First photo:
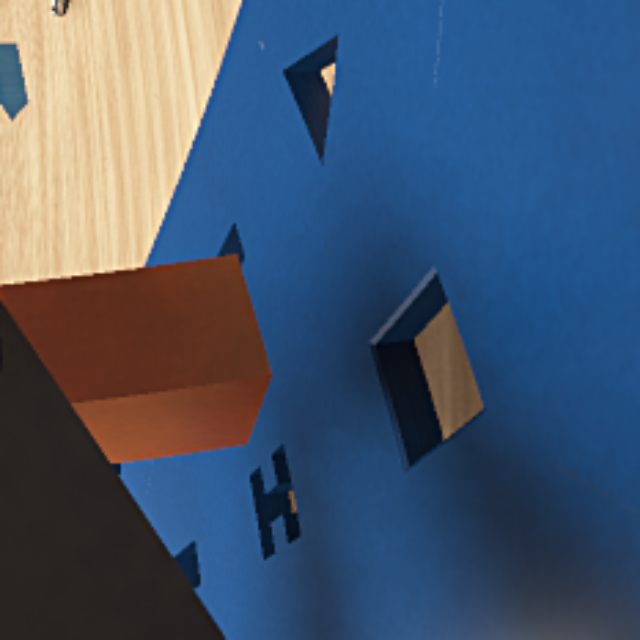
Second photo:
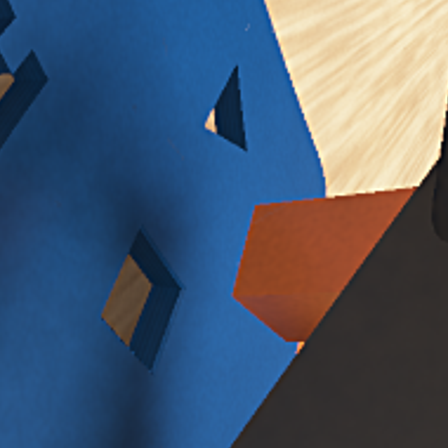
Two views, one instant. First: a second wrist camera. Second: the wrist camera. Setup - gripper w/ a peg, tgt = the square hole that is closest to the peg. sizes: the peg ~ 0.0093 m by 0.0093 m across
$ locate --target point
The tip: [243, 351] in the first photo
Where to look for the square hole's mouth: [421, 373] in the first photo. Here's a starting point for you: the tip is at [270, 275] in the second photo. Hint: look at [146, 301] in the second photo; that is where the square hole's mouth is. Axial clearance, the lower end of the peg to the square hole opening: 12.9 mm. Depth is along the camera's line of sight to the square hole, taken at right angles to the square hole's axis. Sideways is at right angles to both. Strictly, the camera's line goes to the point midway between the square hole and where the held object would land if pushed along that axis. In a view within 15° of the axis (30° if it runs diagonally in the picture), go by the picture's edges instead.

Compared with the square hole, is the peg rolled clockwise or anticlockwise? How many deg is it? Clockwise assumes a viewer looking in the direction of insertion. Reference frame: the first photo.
anticlockwise, 6°

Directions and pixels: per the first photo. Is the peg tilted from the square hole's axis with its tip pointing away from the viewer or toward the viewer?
toward

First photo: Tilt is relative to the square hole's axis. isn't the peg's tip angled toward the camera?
yes

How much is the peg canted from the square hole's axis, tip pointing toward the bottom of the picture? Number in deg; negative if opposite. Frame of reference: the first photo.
-4

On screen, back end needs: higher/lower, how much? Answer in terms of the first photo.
Higher, 4°

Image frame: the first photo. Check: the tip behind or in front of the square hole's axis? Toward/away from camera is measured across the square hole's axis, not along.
behind

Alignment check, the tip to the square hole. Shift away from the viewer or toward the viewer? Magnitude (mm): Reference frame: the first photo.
toward, 2 mm
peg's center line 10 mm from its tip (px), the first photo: [99, 372]
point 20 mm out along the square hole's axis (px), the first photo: [158, 403]
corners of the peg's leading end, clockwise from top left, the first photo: [237, 254], [272, 374], [247, 444], [220, 332]
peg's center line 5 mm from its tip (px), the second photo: [317, 272]
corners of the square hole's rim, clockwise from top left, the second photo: [142, 228], [184, 289], [154, 371], [103, 316]
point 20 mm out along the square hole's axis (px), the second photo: [337, 320]
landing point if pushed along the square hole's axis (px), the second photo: [154, 264]
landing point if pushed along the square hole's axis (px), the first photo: [399, 335]

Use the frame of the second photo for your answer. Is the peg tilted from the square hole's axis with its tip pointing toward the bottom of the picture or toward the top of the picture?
down

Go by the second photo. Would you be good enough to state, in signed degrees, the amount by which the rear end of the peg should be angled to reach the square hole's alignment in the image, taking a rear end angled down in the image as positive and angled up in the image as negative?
+6°

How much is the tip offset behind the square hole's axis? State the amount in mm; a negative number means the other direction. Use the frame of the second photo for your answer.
1

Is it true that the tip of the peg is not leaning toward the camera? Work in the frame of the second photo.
Yes

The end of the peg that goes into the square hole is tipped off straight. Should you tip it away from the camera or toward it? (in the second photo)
toward
